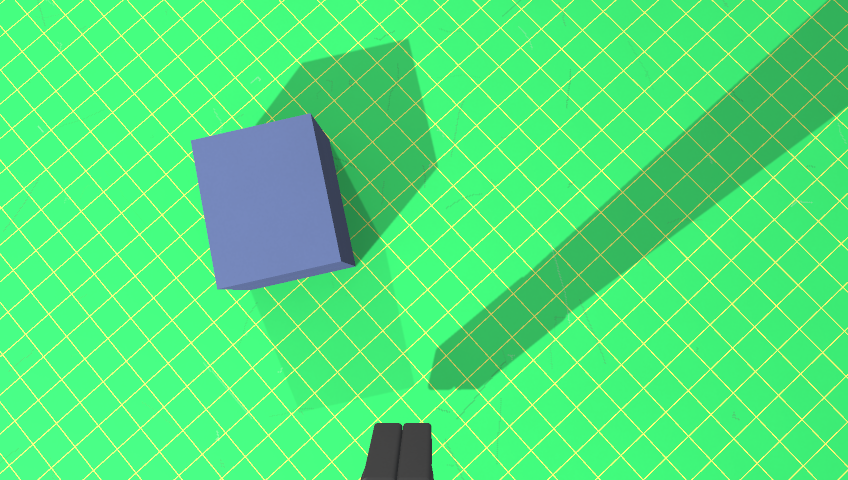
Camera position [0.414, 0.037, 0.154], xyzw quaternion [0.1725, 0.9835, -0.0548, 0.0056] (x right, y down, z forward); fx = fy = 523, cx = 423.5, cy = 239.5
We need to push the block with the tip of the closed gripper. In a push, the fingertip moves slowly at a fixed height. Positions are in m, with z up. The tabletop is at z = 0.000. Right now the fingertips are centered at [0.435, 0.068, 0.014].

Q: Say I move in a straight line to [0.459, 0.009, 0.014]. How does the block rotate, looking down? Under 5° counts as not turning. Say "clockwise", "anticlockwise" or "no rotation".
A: clockwise
